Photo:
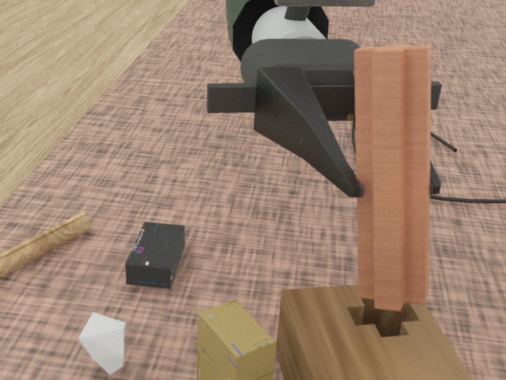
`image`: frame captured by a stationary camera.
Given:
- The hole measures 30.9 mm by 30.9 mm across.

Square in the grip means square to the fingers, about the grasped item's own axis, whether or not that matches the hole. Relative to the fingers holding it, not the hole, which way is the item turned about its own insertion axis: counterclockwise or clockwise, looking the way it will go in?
Clockwise
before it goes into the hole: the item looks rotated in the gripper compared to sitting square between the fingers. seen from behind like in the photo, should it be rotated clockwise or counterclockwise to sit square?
counterclockwise
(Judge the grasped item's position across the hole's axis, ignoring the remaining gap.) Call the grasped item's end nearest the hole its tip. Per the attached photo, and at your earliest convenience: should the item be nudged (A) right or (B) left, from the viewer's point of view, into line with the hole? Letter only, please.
B
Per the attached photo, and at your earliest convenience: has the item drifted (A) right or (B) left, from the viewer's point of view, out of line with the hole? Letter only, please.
A
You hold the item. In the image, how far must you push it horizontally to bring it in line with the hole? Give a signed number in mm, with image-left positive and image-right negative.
+3 mm
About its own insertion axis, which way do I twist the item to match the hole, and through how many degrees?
Counterclockwise, through 31.8 degrees.
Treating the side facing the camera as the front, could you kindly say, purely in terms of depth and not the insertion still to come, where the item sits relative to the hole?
In front of it
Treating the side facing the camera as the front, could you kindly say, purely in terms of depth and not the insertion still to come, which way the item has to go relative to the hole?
Toward the back
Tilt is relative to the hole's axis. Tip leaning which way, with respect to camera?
Toward the camera.
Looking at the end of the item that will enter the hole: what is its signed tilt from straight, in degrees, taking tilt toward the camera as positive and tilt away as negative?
10.8°
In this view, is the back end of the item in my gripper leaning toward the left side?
Yes
